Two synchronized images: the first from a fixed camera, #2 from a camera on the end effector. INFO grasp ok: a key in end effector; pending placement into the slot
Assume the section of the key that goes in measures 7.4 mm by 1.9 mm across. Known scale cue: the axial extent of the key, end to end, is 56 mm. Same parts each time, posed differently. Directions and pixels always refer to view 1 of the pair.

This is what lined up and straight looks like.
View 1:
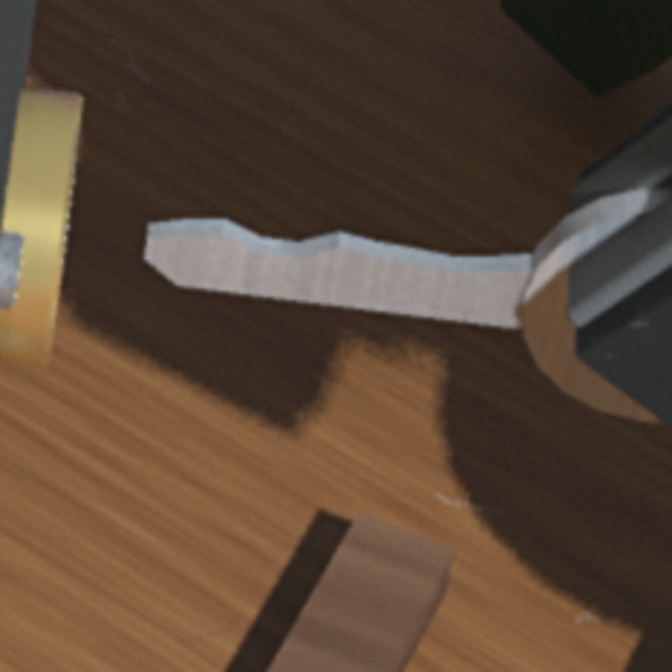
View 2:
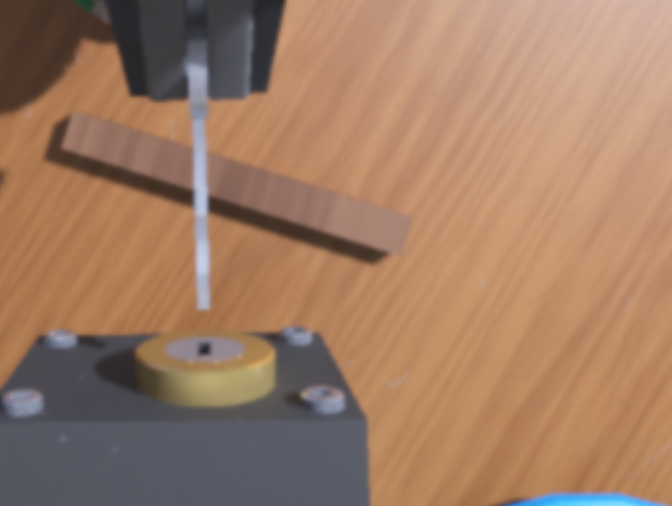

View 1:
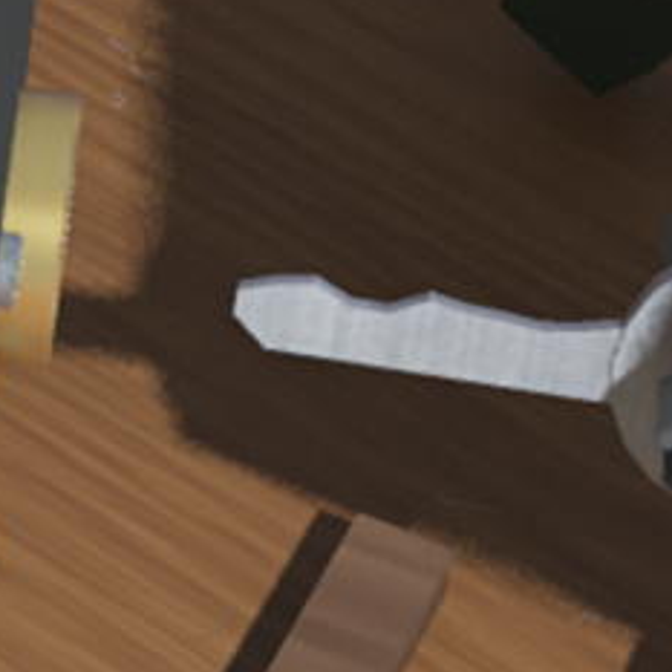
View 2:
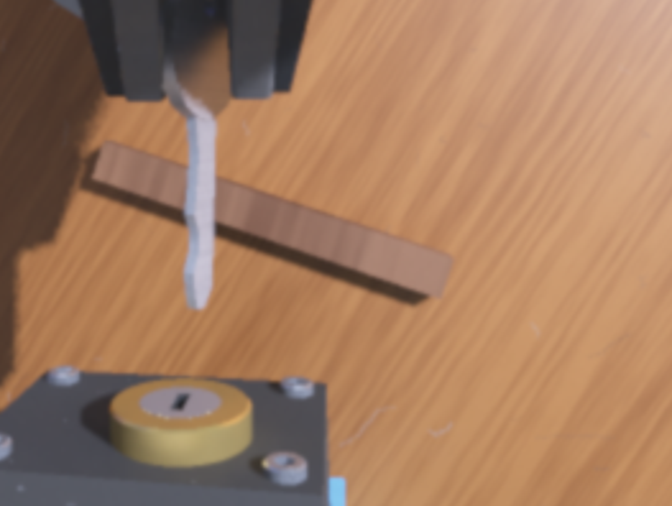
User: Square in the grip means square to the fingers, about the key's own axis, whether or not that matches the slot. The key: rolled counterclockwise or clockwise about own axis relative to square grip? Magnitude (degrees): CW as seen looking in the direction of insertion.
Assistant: 29° clockwise
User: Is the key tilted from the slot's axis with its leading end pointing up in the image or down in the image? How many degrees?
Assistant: 2° up
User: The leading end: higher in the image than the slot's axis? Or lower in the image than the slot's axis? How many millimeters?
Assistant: 3.7 mm lower
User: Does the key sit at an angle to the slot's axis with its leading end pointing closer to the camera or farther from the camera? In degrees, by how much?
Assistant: 2° farther
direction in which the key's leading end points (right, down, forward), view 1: [-0.98, -0.16, 0.09]
